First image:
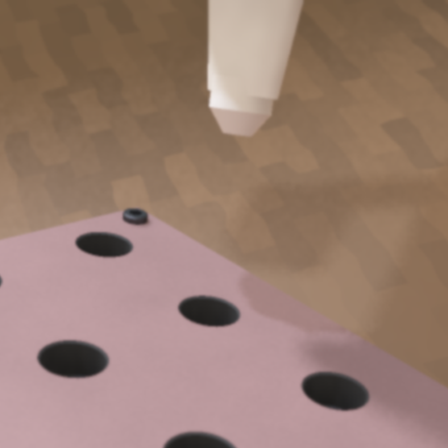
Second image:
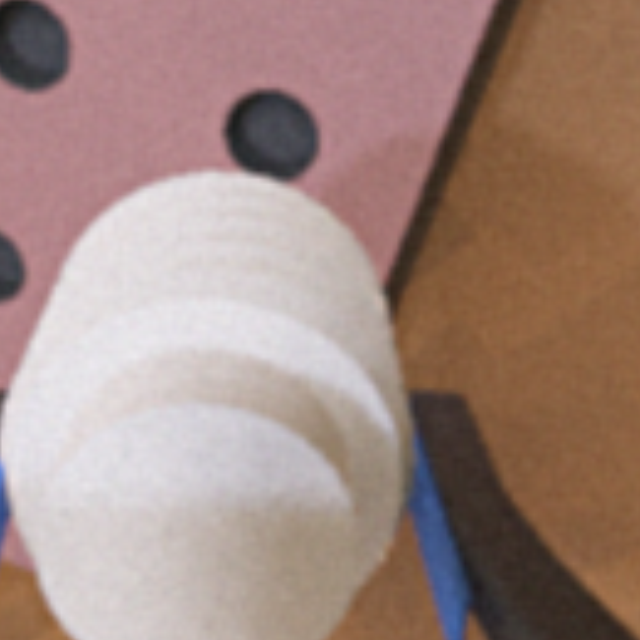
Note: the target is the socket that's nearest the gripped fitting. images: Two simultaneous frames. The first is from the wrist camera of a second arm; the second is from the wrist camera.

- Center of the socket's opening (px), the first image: (209, 310)
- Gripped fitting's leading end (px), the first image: (237, 134)
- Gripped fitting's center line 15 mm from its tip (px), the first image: (247, 55)
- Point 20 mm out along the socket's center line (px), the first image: (222, 224)
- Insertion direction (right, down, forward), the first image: [-0.15, 0.84, 0.53]
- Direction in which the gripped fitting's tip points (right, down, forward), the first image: [-0.14, 0.96, 0.26]
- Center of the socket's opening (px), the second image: (271, 137)
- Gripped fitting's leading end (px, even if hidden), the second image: (228, 245)
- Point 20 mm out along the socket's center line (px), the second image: (228, 196)
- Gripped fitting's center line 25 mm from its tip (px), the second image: (220, 326)
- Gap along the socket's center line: 37.1 mm
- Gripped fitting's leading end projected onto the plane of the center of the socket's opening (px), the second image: (307, 125)
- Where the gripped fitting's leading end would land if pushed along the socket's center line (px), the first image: (212, 299)

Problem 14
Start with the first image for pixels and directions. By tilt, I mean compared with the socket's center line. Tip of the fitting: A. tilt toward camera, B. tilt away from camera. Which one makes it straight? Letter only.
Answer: B

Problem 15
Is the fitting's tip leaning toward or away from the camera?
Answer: It's leaning toward the camera.

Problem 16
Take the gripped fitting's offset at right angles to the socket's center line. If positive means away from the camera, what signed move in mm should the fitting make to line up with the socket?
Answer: -5.3 mm

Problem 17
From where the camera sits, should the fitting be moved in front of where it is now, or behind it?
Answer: in front

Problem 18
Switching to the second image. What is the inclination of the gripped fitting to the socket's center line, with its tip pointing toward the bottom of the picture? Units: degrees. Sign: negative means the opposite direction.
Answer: 8.5

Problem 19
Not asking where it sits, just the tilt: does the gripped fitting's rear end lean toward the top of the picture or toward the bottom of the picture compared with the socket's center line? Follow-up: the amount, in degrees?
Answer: 8.5 deg up
